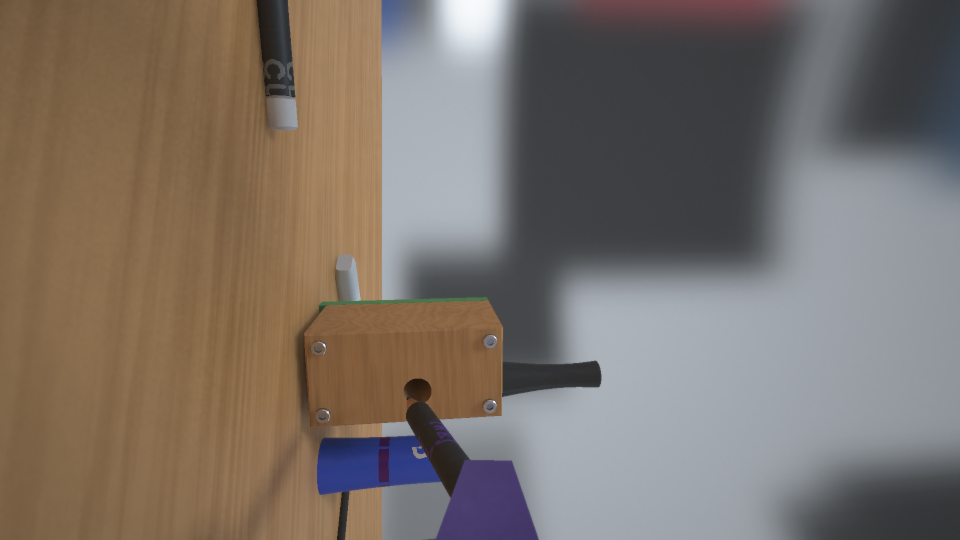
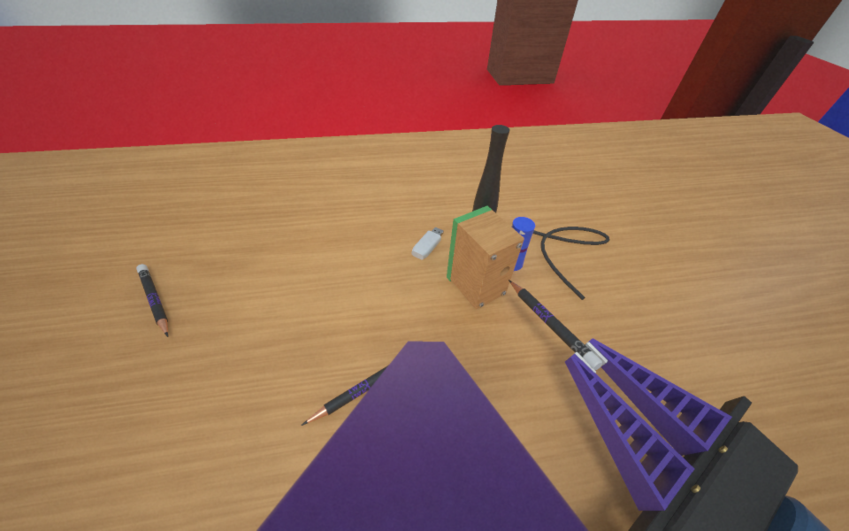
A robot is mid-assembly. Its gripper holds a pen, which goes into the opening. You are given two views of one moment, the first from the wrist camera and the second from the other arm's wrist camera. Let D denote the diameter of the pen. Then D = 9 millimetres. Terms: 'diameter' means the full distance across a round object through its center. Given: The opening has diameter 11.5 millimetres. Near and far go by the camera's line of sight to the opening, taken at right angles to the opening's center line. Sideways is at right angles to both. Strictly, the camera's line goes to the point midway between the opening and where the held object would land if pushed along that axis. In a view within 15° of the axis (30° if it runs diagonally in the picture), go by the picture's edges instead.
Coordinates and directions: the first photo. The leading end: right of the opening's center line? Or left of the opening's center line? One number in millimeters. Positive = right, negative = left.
-3.7

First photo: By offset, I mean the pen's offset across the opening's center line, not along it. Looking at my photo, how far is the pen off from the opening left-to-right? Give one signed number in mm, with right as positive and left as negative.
-3.7 mm

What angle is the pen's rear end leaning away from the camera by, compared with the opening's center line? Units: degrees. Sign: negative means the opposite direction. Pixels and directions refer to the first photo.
-9

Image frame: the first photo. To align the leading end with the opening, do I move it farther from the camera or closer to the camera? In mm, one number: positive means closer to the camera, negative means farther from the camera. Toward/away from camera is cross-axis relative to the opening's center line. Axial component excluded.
-0.9

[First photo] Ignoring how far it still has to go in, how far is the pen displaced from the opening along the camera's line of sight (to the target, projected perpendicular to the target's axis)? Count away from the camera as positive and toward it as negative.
-0.9 mm
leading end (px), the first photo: (407, 398)
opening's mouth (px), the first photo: (417, 391)
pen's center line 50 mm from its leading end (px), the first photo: (440, 447)
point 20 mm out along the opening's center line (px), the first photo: (416, 415)
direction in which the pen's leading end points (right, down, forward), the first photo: [-0.34, -0.03, 0.94]
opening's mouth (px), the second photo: (504, 271)
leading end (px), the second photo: (508, 279)
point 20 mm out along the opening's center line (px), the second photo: (519, 285)
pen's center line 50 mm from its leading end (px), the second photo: (544, 314)
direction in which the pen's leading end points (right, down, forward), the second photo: [-0.39, -0.52, 0.76]
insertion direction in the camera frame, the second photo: [-0.52, -0.64, 0.56]
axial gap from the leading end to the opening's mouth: 8.0 mm
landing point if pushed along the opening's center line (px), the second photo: (503, 274)
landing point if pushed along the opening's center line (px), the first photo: (408, 389)

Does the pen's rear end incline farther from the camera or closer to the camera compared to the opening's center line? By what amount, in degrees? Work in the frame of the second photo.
closer, 15 degrees
